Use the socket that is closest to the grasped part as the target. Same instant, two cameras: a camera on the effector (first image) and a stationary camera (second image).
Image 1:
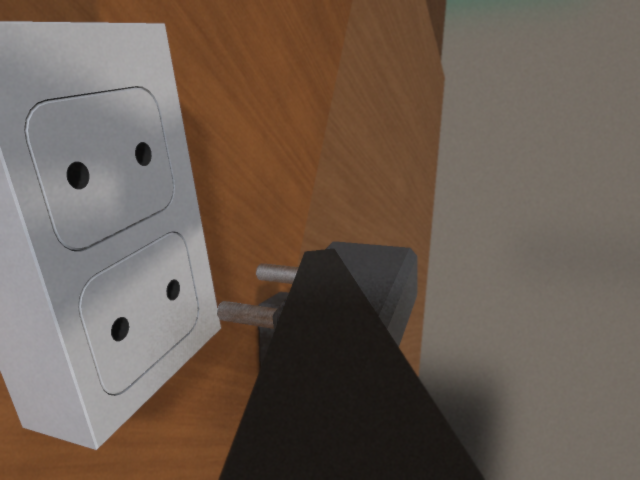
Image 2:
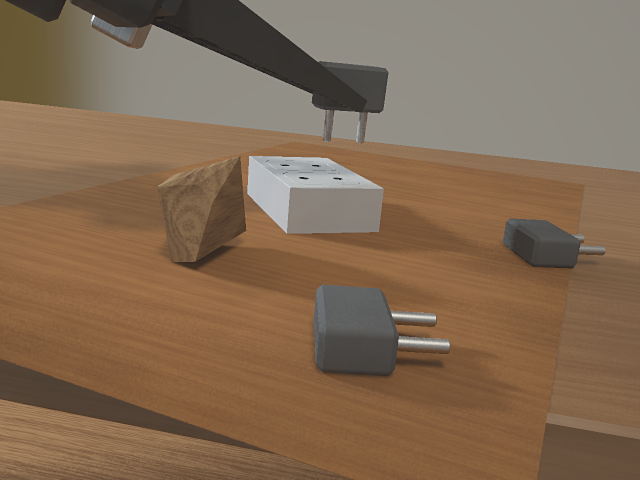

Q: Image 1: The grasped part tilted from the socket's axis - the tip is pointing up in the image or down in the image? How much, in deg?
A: up, 1°
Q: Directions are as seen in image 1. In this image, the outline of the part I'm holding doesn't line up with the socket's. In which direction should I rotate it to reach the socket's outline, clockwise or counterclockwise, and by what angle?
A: Clockwise, 2°.
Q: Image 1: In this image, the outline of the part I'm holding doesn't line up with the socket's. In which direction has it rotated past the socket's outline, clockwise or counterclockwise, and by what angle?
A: Counterclockwise, 2°.
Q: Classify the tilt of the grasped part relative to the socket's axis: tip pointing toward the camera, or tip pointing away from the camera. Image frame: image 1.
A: toward
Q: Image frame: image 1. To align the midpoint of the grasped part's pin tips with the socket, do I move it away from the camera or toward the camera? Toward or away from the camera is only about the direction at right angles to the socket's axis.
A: toward
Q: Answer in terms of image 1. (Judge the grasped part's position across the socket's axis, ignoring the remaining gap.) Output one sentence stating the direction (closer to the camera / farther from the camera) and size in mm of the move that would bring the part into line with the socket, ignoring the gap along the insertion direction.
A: Move it 9 mm closer to the camera.
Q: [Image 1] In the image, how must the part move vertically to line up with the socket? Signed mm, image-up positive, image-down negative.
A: -7 mm
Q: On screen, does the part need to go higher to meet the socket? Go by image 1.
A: No
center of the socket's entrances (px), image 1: (148, 308)
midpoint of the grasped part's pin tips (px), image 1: (241, 289)
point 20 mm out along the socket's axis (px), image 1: (219, 318)
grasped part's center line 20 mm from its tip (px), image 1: (319, 299)
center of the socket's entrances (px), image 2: (320, 178)
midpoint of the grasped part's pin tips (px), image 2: (343, 141)
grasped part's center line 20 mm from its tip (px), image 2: (348, 103)
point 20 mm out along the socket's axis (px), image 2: (324, 140)
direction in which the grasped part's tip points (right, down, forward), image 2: [-0.11, 0.95, 0.31]
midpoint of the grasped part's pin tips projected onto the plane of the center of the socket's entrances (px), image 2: (340, 178)
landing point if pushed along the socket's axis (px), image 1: (176, 282)
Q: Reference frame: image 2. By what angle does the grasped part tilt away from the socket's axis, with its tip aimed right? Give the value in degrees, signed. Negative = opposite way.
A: -1
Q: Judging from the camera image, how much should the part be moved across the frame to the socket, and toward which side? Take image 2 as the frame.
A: 10 mm toward the left
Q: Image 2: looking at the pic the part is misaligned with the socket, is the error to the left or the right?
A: to the right
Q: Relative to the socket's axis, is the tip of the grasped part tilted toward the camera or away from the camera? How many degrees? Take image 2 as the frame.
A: away, 1°
